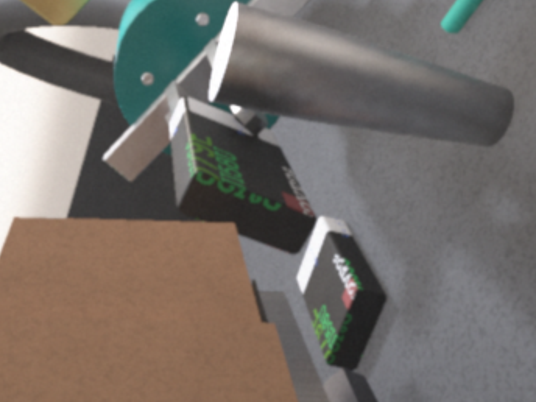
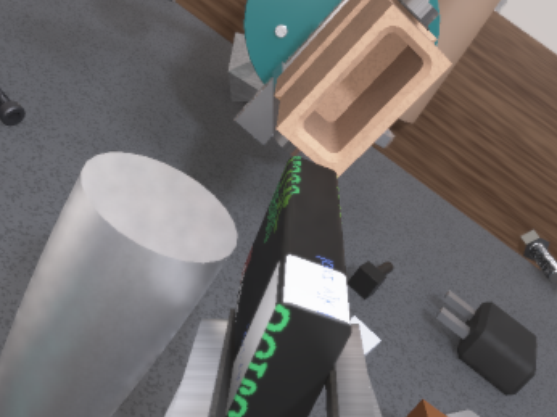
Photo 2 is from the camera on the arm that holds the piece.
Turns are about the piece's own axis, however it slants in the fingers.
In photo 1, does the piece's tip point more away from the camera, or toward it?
Toward
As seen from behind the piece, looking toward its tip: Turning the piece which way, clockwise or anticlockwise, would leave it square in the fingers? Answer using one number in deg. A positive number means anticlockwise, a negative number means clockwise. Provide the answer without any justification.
20
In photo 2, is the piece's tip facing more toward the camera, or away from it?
Away
